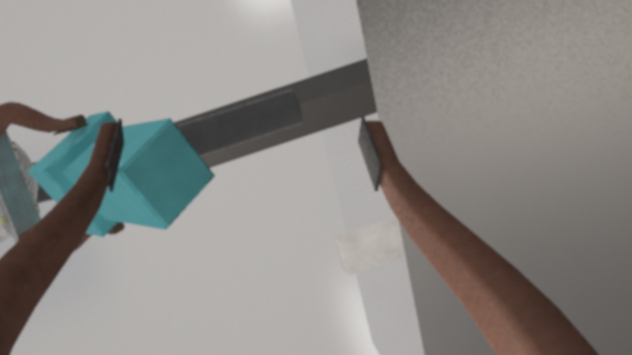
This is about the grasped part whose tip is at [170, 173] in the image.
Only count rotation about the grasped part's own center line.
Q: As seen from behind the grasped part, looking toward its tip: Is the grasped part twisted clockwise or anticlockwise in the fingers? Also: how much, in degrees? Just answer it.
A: Clockwise, 21.3°

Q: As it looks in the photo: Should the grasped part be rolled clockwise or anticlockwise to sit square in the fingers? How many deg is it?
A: Clockwise, 21.3°

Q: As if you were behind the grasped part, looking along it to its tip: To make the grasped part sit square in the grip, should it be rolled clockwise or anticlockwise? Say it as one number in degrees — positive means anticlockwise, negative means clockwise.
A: 21.3
